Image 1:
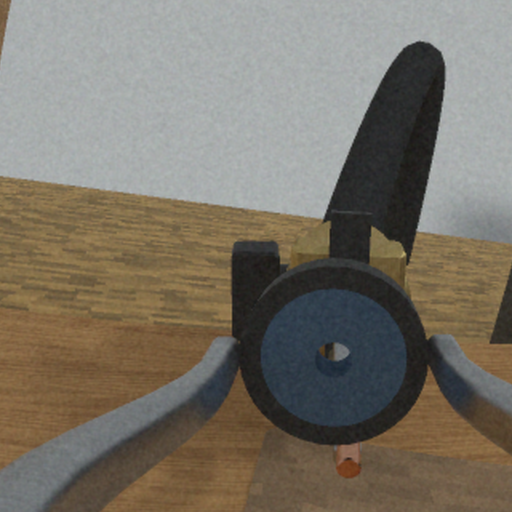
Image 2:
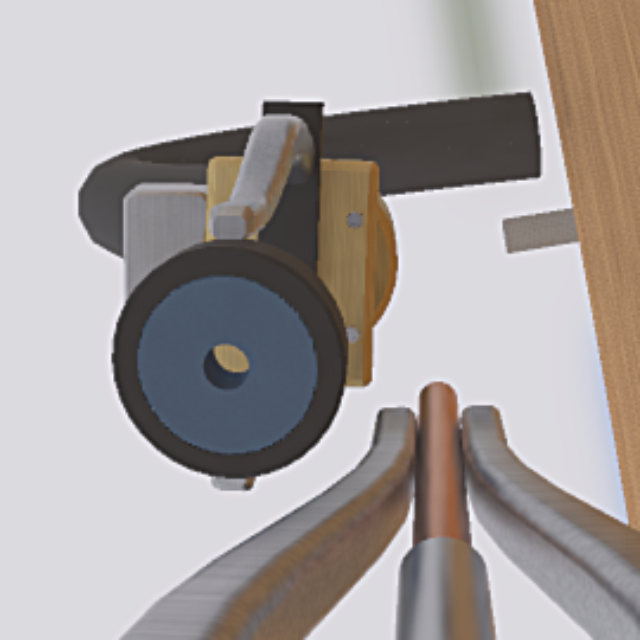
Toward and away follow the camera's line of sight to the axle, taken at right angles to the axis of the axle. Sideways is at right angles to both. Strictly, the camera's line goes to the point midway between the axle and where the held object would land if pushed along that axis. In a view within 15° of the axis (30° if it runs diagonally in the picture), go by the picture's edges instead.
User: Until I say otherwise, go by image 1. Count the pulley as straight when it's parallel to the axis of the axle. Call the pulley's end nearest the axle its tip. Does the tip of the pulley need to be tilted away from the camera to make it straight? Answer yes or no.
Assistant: no
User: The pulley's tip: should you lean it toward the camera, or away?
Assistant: toward
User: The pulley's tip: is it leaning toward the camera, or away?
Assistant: away
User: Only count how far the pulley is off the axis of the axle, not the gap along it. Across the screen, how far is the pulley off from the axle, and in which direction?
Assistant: 3.3 mm to the left
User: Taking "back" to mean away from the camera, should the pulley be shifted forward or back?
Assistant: back
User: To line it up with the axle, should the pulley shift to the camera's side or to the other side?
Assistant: the other side
